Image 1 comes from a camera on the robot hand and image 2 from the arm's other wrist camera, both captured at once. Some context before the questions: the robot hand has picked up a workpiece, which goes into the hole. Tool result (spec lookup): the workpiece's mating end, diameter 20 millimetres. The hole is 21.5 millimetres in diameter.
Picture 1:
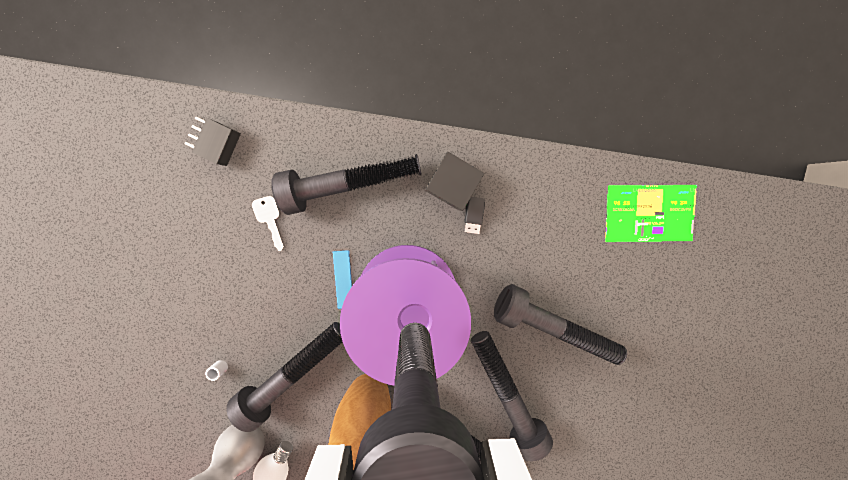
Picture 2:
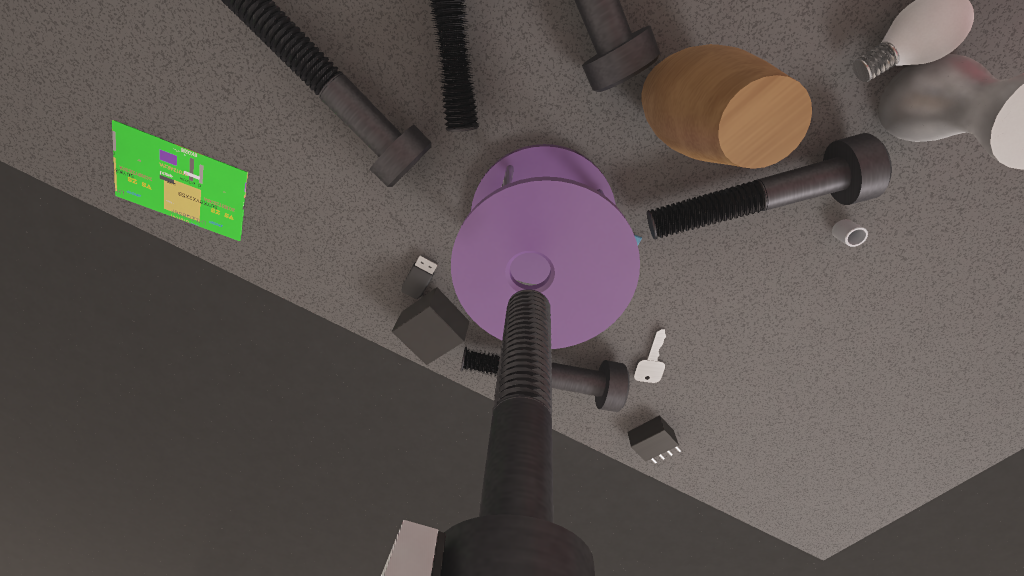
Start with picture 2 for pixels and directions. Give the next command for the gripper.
Tilt the workpiece's back end 2.2° towards the camera, pivoting on its tip. Move the workpiece 0.7 mm towards the camera. Then push it straight in.
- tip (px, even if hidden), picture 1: [414, 337]
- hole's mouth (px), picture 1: [414, 320]
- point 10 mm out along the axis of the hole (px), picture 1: [415, 325]
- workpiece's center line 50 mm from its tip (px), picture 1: [415, 373]
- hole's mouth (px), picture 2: [529, 273]
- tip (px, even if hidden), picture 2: [528, 306]
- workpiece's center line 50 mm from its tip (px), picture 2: [524, 384]
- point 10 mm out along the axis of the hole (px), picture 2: [529, 282]
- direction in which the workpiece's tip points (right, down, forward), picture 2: [0.07, -0.52, 0.85]
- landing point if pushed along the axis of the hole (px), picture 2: [529, 274]
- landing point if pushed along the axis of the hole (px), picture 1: [414, 319]
